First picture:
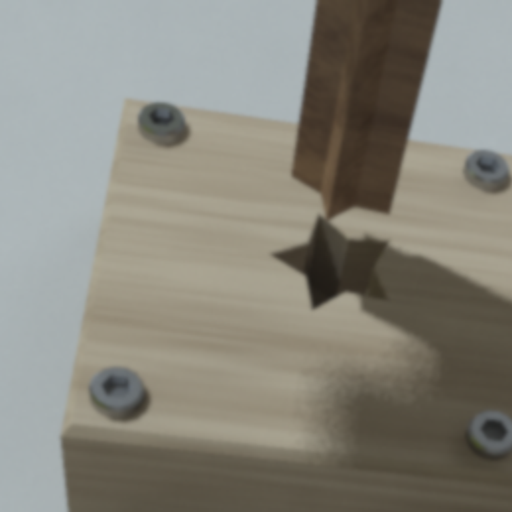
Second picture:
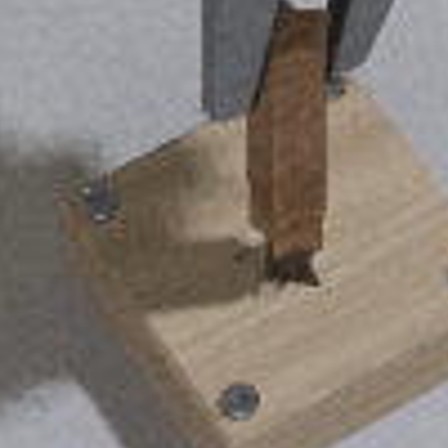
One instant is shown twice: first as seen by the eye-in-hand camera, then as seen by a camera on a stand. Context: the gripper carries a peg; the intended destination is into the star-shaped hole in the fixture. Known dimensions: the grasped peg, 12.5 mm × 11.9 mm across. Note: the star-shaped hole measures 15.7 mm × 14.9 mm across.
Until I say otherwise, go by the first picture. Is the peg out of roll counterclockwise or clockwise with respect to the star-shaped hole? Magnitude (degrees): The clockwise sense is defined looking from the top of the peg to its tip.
0 degrees
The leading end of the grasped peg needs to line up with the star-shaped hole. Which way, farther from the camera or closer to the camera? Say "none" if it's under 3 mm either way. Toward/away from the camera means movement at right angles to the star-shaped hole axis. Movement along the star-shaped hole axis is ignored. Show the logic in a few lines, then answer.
The first picture: tip at (345, 185), star-shaped hole at (336, 262)
The second picture: tip at (291, 228), star-shaped hole at (281, 258)
Let g be the gap along the axis, d the offset away from the first picture's camera, and s the offset to the right in the first picture
s ≈ -0.8 mm
In the first picture it looks 9.1 mm out along the axis: 0.65 g + 0.76 d = 9.1
In the second picture it looks 4.6 mm out along the axis: 0.51 g - 0.78 d - 0.37 s = 4.6
Solving: g = 11.6 mm, d = 2.1 mm
Final answer: none
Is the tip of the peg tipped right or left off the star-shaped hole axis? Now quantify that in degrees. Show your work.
Tip at (345, 185)
20 mm back along its center line: (372, 52)
If it were straight, that would be at (372, 52)
The difference has a component of 0.0 px right
At about 9.54 px/mm, that's 0.0 / 9.54 = 0.0 mm
Its top leans asin(0.0 / 20) = 0° that way
Final answer: 0 degrees
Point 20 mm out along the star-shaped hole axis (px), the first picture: (360, 147)
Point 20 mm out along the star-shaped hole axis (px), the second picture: (280, 192)
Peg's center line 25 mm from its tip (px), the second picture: (290, 142)
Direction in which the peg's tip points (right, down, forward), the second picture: [-0.04, 0.44, 0.90]
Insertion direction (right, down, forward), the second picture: [-0.04, 0.44, 0.90]
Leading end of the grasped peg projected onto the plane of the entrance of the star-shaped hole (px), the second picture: (291, 266)
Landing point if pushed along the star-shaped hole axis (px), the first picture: (333, 249)
